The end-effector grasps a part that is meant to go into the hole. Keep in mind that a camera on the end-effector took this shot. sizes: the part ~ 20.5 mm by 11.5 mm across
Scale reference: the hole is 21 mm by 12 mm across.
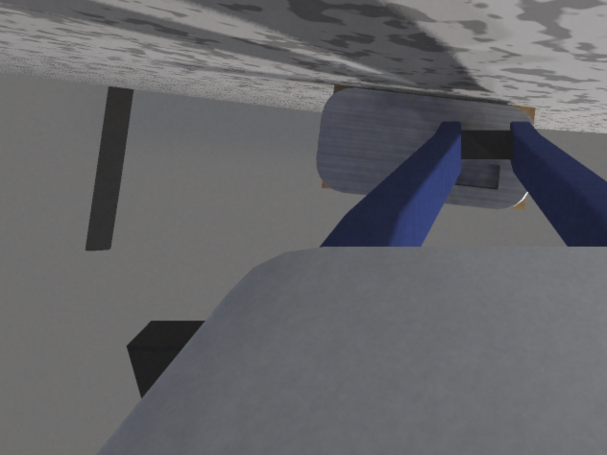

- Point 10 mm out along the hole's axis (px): (478, 177)
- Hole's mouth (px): (477, 175)
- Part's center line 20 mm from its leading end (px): (485, 145)
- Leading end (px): (484, 147)
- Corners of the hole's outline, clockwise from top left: (457, 160), (500, 165), (497, 189), (454, 185)
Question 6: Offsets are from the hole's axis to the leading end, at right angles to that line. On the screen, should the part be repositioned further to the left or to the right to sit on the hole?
It should be repositioned further to the left.
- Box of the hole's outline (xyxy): [454, 160, 500, 189]
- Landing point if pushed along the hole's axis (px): (483, 146)
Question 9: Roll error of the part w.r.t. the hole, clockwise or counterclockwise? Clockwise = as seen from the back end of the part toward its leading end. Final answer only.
Counterclockwise
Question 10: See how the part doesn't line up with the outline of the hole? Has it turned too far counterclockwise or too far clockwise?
counterclockwise
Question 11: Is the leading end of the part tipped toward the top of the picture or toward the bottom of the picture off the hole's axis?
Down
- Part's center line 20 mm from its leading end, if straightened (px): (487, 148)
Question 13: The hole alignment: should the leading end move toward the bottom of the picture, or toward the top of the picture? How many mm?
13.7 mm down
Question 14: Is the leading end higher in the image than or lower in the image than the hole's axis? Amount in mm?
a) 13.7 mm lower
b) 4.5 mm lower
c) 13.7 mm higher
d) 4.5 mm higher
c
